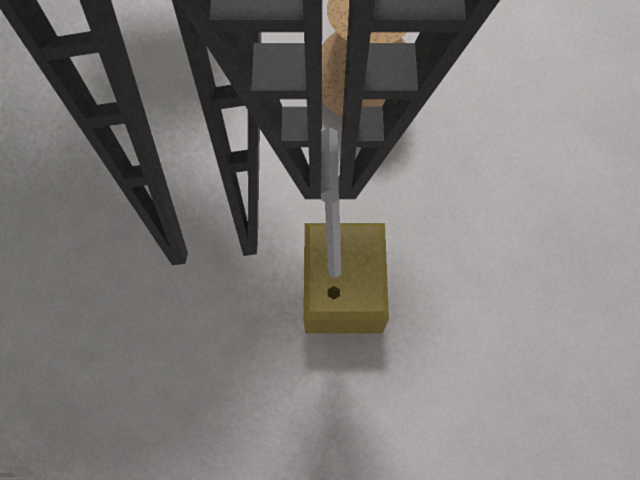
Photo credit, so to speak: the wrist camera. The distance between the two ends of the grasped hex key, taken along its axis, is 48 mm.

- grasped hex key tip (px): (334, 272)
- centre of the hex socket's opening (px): (333, 292)
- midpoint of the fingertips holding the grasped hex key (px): (330, 189)
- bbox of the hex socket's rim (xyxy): [327, 286, 340, 299]
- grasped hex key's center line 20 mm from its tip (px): (332, 223)
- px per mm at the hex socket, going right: 3.5
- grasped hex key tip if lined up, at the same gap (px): (335, 276)
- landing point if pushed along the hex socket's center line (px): (333, 288)
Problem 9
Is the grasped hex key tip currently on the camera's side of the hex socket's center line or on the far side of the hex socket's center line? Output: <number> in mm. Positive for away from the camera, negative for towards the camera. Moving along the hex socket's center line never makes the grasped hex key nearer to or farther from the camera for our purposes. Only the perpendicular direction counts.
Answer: 1.1
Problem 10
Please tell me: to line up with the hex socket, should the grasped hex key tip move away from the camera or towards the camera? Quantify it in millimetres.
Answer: 1.1 mm towards
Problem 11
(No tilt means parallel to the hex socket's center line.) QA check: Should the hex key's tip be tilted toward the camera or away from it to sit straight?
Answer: The tip should be tilted 18.2° away from the camera.
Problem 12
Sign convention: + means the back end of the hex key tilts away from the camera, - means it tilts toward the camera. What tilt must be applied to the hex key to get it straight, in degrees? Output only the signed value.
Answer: -18.2
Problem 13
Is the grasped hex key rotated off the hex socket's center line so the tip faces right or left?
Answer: right
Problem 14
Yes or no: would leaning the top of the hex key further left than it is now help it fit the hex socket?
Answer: no
